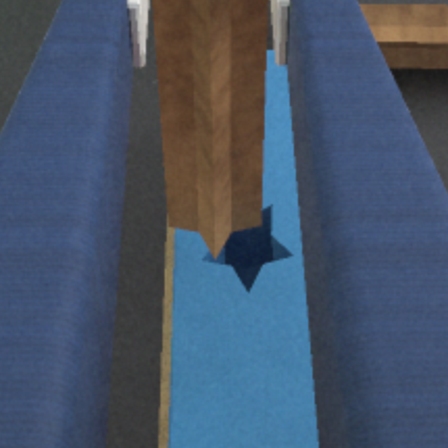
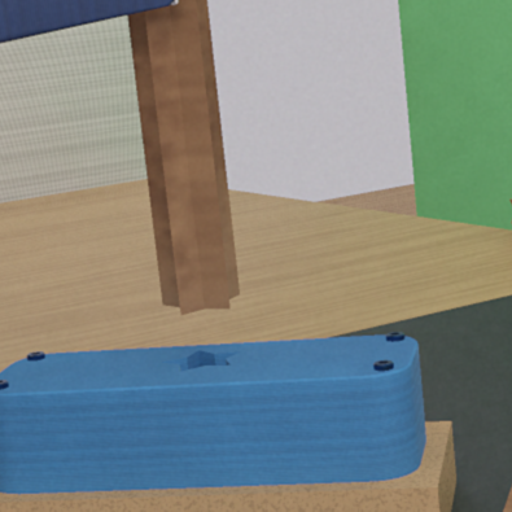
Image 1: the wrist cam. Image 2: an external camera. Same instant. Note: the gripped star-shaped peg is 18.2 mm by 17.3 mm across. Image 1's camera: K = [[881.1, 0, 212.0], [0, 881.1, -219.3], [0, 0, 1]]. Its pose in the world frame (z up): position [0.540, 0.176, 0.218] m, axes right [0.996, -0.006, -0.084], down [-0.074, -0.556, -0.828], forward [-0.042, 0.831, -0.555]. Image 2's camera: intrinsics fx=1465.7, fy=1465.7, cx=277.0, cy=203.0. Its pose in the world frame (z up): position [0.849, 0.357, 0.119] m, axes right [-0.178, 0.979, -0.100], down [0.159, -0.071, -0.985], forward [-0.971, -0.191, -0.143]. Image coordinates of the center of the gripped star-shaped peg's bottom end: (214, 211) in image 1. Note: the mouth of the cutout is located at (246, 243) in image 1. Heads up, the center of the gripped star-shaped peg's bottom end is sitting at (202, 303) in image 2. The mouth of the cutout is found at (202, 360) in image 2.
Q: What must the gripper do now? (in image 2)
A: Swing the gripped star-shaped peg's upper end 4.1° away from the camera, pivoting on its tip. Shift the gripped star-shaped peg 1.5 mm left and 5.3 mm toward the camera. Then push it straight in.
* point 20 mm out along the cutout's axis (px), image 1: (240, 187)
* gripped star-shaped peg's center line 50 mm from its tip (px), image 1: (211, 41)
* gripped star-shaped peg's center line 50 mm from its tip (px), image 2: (177, 89)
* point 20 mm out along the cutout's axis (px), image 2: (192, 274)
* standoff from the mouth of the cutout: 12.1 mm
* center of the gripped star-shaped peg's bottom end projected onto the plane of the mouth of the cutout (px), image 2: (208, 353)
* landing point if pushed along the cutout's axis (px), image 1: (219, 244)

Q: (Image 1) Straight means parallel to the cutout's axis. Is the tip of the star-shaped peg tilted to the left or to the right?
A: The tip is tilted to the left.
